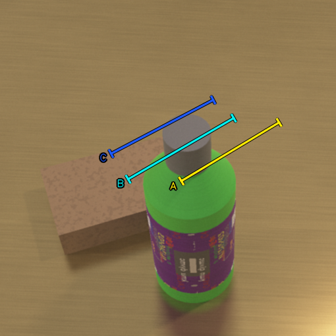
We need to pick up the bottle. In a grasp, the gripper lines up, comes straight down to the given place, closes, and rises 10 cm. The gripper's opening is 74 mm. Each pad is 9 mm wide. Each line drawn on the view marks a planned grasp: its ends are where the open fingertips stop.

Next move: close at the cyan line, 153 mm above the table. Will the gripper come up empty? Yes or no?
No
